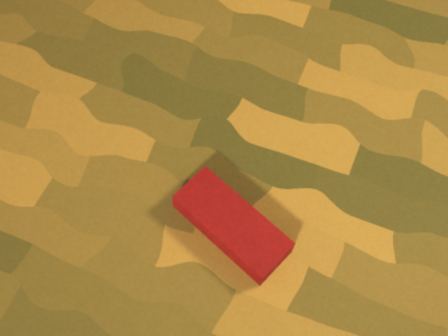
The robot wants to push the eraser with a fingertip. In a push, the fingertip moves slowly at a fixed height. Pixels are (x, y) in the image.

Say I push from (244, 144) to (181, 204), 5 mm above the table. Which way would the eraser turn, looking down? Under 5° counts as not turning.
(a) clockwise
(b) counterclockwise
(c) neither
b
